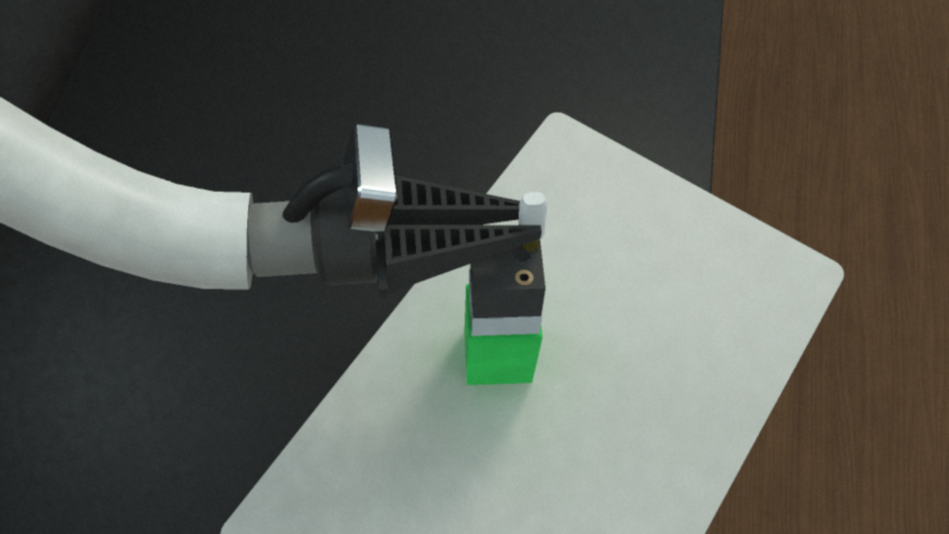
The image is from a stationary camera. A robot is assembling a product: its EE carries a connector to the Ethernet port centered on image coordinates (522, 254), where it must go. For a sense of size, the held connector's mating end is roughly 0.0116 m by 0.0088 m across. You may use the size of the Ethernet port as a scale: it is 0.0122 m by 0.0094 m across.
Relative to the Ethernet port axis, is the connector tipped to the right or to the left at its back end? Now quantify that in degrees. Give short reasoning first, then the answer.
Leading end at x=530, y=245
50 mm back along its center line: x=533, y=200
If it were straight, that would be at x=535, y=200
The difference has a component of 1.7 px to the left
At about 1.56 px/mm, that's 1.7 / 1.56 = 1.1 mm
Its back end leans asin(1.1 / 50) = 1° that way, so its leading end points to the right
Final answer: 1° left
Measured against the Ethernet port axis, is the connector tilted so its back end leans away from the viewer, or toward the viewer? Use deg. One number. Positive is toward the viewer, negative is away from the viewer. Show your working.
Leading end at x=530, y=245
50 mm back along its center line: x=533, y=200
If it were straight, that would be at x=535, y=200
The difference has a component of 0.3 px toward the viewer
At about 1.22 px/mm, that's 0.3 / 1.22 = 0.2 mm
Its back end leans asin(0.2 / 50) = 0° that way
Final answer: 0
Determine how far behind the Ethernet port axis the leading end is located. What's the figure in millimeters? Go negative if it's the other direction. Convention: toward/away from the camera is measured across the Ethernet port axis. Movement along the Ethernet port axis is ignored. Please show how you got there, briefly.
Leading end at x=530, y=245, Ethernet port at x=522, y=254
Gap along the axis ≈ 0.3 mm
Pushed straight in, it lands at x=530, y=245
Its miss has a component of 9.9 px away from the viewer
Scale that way ≈ 1.19 px/mm
Offset = 9.9 / 1.19 = 8.3 mm
Final answer: +8.3
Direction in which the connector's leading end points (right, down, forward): [0.00, 0.56, 0.83]
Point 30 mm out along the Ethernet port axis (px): x=524, y=228
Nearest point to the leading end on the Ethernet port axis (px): x=522, y=254
